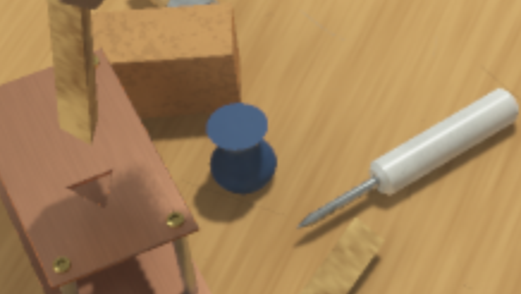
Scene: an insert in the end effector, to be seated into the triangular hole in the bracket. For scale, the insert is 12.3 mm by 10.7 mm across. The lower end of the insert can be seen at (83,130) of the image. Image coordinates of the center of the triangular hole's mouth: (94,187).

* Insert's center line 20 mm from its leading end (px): (79,84)
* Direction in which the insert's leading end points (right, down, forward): [-0.11, 0.65, 0.75]
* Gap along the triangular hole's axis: 23 mm
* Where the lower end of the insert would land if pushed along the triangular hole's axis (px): (96,177)

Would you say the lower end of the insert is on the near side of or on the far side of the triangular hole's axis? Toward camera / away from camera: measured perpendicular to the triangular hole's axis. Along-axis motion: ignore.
Far side

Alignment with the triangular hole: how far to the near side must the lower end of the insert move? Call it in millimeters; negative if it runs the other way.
4

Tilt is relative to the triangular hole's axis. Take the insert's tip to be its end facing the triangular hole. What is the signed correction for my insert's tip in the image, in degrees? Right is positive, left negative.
7°

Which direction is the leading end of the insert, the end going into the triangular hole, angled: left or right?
left

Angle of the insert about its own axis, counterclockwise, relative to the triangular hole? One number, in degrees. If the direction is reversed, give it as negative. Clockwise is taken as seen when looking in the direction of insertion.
0
